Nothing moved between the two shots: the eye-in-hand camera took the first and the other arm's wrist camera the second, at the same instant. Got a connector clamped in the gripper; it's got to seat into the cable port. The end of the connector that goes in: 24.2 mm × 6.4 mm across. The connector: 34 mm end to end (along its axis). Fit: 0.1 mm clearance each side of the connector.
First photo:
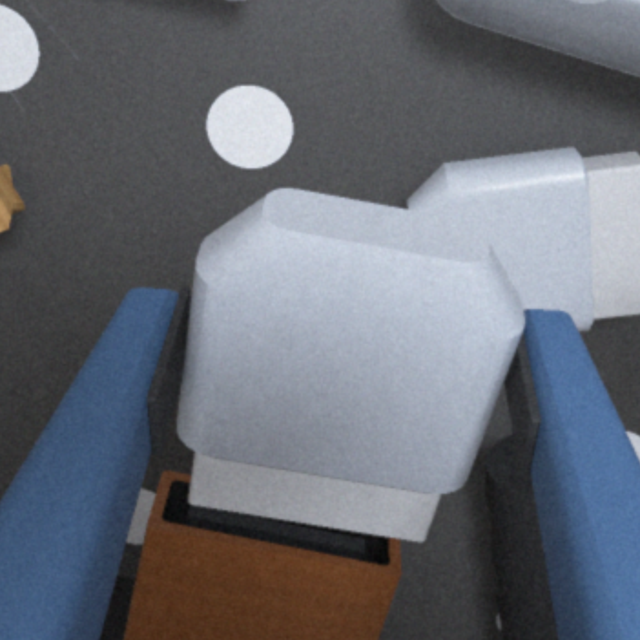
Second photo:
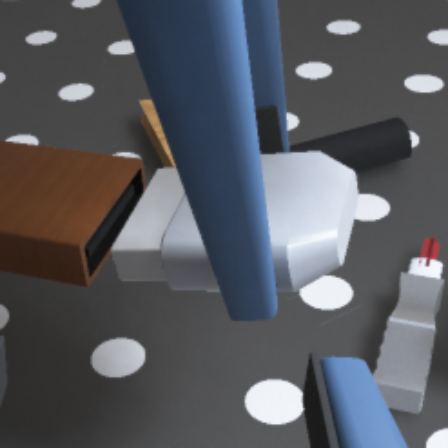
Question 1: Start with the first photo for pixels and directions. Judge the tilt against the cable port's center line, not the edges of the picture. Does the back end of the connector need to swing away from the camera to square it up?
Yes
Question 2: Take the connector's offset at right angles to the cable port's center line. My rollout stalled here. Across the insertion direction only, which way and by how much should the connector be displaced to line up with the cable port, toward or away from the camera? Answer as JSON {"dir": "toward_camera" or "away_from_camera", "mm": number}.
{"dir": "away_from_camera", "mm": 1.9}
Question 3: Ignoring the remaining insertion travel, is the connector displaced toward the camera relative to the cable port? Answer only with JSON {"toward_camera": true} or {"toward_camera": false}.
{"toward_camera": true}
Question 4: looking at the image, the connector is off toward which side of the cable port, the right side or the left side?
the right side
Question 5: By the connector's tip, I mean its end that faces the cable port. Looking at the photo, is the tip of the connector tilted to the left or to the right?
To the right.
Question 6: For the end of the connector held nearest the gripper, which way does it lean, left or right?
left
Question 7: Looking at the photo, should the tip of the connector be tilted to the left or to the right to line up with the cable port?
To the left.
